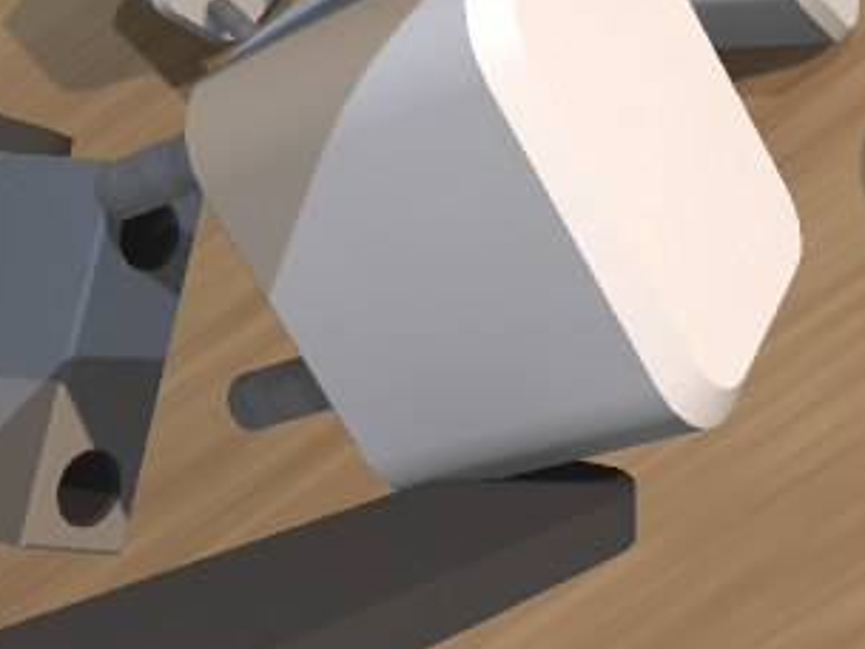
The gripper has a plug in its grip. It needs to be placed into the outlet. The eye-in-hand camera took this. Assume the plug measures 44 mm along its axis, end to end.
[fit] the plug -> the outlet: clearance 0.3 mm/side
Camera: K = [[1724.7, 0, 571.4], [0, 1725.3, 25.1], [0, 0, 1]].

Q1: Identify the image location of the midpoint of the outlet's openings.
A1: x=120, y=359

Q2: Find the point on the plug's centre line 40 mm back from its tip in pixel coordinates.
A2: x=620, y=148

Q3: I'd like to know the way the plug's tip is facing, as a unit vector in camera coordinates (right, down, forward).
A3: [-0.81, 0.32, 0.50]

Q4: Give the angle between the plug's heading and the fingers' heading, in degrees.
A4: 96°

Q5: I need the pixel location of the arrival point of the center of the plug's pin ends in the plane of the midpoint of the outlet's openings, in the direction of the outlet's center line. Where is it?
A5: x=144, y=294

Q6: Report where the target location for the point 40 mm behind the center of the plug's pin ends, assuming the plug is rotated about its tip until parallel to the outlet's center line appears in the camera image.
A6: x=614, y=362

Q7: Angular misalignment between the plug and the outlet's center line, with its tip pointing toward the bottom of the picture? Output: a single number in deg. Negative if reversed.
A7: 19

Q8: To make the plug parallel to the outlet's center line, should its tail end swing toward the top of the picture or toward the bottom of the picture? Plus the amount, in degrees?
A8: Down, 19°

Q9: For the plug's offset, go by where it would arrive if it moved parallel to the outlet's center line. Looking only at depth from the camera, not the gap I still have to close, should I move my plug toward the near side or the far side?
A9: Toward the near side.

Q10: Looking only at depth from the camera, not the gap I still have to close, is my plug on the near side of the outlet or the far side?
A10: It's on the far side.

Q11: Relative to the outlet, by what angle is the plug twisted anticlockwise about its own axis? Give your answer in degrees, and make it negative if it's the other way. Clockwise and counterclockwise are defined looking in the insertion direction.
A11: 43

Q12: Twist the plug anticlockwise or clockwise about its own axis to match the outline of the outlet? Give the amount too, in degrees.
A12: Clockwise, 43°

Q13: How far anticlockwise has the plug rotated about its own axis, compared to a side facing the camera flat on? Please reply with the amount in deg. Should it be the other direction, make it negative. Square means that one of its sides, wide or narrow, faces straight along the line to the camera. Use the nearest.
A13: 19

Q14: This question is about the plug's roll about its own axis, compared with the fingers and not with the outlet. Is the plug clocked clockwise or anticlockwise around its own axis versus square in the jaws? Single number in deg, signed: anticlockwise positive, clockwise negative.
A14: 23

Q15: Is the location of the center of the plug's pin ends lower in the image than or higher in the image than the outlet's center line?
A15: Higher

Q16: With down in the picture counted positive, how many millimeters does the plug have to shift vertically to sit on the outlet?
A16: 5 mm
